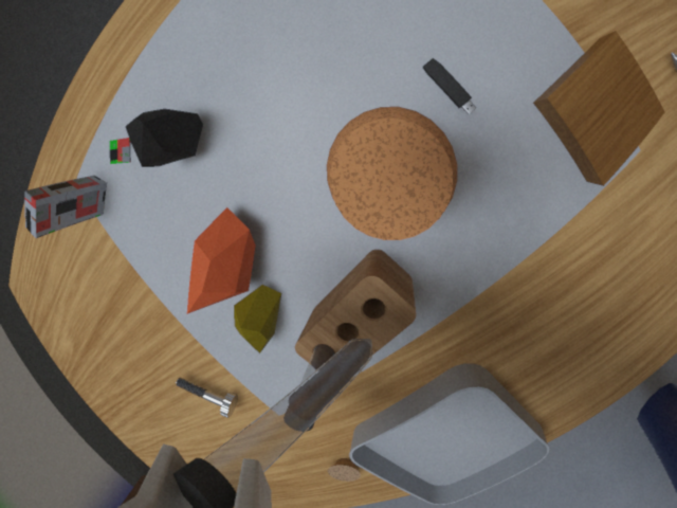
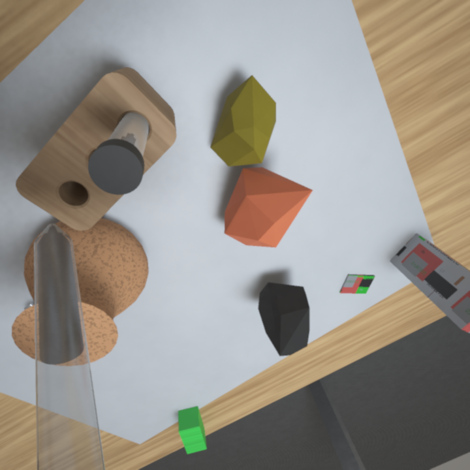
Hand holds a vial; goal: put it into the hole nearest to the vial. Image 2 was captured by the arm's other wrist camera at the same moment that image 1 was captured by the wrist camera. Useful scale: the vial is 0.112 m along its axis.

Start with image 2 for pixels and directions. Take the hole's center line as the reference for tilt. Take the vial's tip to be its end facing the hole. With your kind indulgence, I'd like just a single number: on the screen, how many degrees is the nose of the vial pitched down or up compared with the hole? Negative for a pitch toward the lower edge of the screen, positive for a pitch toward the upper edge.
+11.3°
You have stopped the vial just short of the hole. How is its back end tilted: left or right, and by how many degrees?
Right, 15.6°
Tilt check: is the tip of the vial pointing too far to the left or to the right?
left
